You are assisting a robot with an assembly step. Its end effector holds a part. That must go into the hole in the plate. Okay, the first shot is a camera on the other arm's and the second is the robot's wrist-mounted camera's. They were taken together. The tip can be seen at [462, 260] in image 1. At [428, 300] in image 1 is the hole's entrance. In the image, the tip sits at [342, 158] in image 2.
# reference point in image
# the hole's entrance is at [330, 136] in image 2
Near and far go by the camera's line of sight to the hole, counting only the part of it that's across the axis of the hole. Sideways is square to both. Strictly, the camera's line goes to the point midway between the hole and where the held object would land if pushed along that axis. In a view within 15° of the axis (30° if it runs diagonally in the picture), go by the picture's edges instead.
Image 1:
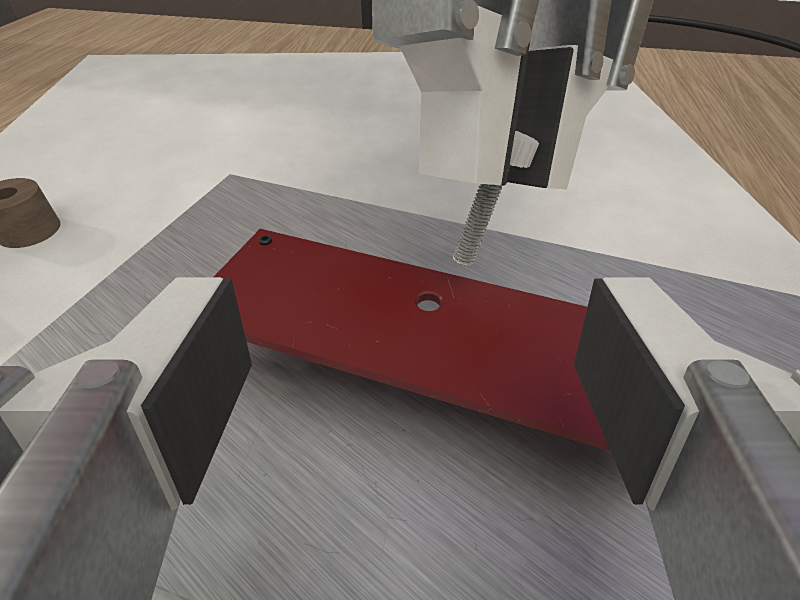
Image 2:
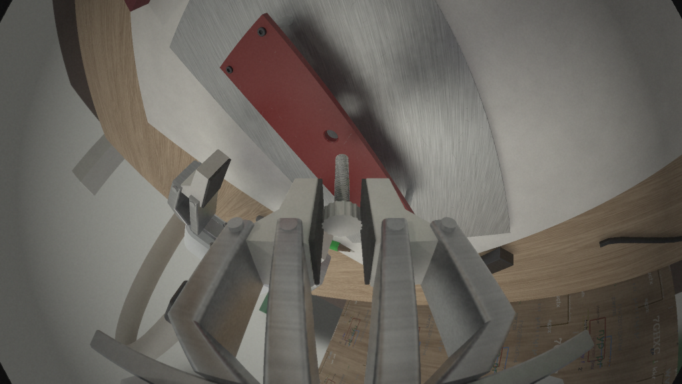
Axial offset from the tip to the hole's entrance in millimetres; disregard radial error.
11.3 mm
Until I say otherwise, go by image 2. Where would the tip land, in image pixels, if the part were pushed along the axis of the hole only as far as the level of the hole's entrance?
[350, 143]
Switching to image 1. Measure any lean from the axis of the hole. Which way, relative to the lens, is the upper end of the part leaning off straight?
Away from the lens
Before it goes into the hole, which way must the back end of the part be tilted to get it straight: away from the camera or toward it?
The back end must be tilted 16° toward the camera.
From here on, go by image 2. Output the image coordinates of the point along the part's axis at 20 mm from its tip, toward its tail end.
[342, 192]
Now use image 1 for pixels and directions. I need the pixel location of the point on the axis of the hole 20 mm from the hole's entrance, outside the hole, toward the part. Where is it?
[431, 245]
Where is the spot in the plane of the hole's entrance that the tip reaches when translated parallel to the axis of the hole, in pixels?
[459, 290]
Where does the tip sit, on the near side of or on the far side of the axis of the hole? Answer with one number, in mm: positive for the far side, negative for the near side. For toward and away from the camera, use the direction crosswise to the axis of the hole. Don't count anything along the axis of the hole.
5.4
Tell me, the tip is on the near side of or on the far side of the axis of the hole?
Far side
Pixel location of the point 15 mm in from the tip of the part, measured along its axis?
[481, 210]
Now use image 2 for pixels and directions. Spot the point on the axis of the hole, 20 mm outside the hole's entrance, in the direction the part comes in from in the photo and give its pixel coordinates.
[313, 164]
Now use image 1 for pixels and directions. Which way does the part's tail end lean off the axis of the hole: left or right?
Right
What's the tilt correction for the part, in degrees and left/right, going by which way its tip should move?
14° right
